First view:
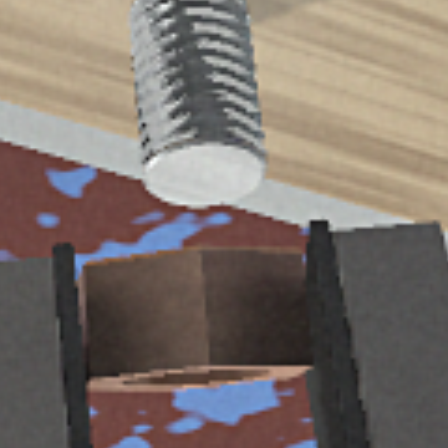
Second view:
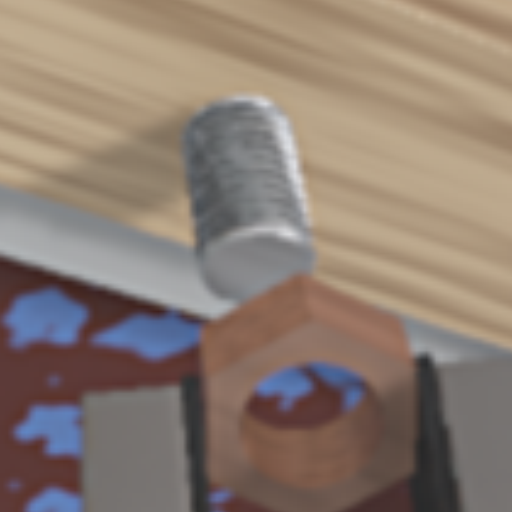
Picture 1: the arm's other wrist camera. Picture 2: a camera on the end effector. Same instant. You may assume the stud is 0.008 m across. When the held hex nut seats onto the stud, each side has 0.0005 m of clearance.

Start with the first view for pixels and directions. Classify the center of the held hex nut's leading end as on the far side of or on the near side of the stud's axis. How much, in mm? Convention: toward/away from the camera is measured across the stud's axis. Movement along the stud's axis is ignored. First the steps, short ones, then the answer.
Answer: The first view: leading end at (186, 262), stud at (205, 176)
The second view: leading end at (299, 371), stud at (257, 269)
Let g be the gap along the axis, d the offset away from the first view's camera, and s the offset to the right in the first view
s ≈ -1.6 mm
In the first view it looks 5.0 mm out along the axis: 0.85 g + 0.53 d = 5.0
In the second view it looks 6.9 mm out along the axis: 0.76 g - 0.65 d - 0.01 s = 6.9
Solving: g = 7.2 mm, d = -2.1 mm
=> near side, 2.1 mm
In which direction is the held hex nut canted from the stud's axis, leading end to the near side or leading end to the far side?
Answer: near side
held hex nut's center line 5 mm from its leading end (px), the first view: (193, 347)
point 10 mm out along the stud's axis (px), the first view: (219, 319)
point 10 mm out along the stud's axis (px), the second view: (277, 388)
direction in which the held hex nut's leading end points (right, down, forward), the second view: [-0.06, -0.42, 0.91]
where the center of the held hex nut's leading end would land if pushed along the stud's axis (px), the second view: (284, 286)
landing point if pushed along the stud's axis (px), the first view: (177, 159)
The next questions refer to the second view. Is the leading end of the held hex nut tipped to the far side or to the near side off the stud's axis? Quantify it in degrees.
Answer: far side, 22°
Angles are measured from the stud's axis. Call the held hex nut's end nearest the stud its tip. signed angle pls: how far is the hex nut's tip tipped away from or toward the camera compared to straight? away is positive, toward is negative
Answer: +22°
